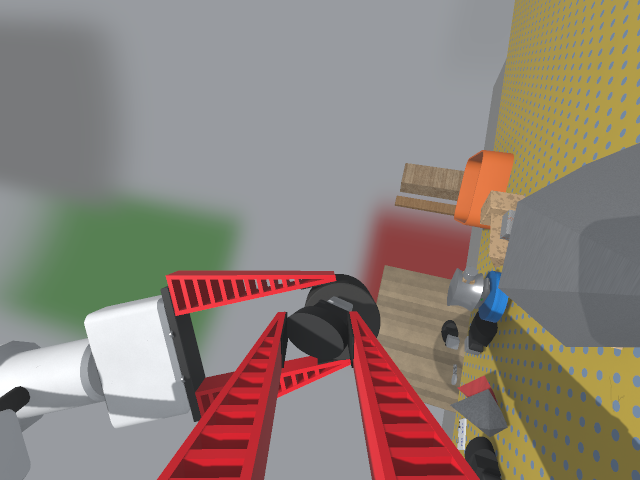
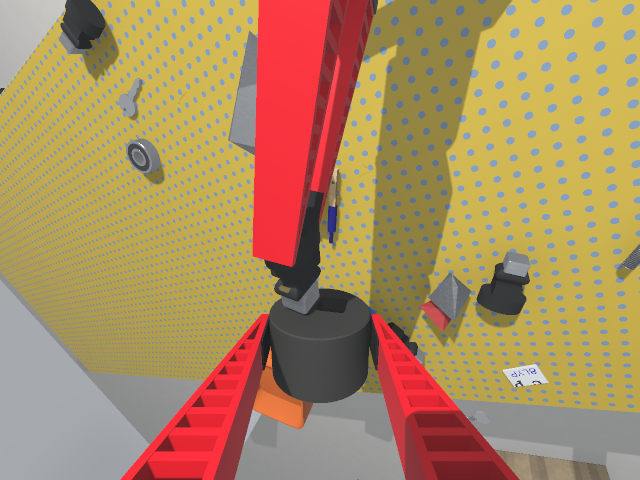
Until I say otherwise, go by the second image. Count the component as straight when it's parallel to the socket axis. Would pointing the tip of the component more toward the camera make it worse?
No
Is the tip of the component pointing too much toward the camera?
No
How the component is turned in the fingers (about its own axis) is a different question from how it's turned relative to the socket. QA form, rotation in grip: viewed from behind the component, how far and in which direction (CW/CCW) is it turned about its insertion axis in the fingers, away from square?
19° CW
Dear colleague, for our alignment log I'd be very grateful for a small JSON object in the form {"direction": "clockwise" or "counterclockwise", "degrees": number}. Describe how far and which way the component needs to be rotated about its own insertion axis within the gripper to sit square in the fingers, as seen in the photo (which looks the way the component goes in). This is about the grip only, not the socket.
{"direction": "counterclockwise", "degrees": 19}
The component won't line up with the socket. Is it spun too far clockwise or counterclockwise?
It's spun 17° too far clockwise.
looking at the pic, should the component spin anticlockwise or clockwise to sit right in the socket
anticlockwise
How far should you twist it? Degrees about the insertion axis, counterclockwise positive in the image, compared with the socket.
+17
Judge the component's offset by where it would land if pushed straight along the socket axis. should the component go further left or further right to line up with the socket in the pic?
further right
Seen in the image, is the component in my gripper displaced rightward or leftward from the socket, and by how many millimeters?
Leftward, 17.5 mm
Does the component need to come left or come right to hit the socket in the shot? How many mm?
Right, 17.5 mm
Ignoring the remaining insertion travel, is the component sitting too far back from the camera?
No.
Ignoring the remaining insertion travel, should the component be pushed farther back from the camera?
Yes.
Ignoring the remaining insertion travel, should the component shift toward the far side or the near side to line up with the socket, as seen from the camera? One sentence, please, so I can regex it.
It should shift toward the far side.
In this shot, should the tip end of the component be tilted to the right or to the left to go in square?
It should be tilted to the left.
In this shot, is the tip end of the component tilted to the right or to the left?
It's tilted to the right.
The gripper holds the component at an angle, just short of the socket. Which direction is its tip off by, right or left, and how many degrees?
Right, 4 degrees
